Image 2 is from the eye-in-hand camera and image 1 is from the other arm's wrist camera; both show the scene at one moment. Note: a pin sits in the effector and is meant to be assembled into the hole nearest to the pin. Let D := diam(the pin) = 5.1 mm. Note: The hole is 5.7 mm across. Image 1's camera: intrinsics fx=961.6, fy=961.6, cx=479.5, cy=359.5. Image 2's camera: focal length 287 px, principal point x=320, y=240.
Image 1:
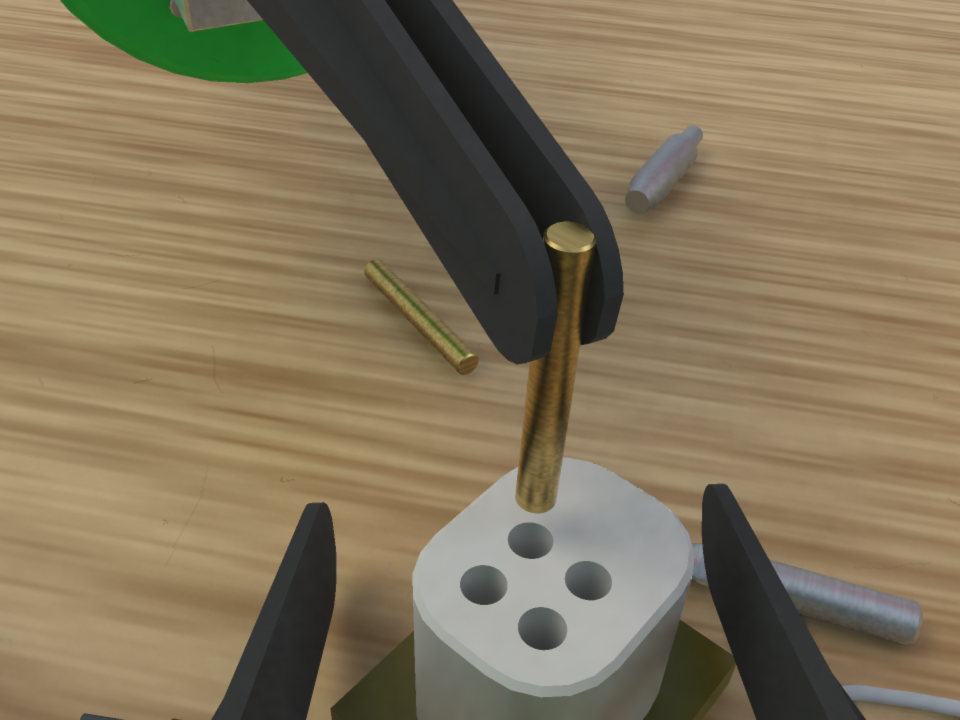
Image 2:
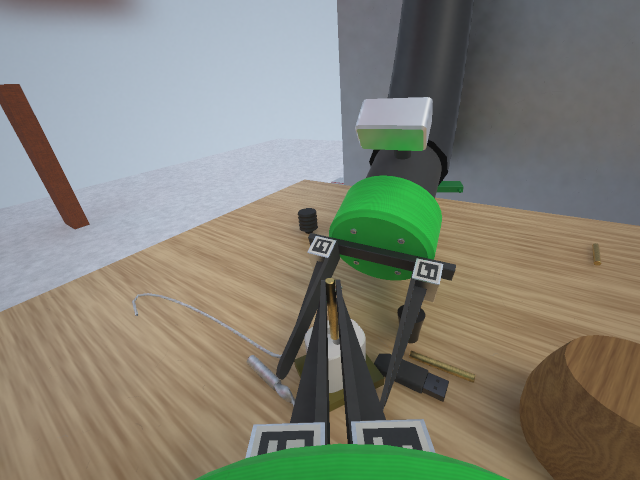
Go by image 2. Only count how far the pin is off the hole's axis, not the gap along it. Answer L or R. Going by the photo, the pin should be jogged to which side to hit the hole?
R

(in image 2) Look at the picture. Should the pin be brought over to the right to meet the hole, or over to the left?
right

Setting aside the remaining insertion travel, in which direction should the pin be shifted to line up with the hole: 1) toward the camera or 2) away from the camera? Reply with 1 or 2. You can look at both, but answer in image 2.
2

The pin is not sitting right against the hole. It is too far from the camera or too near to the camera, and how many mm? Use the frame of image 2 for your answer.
Too near to the camera, by 2 mm.
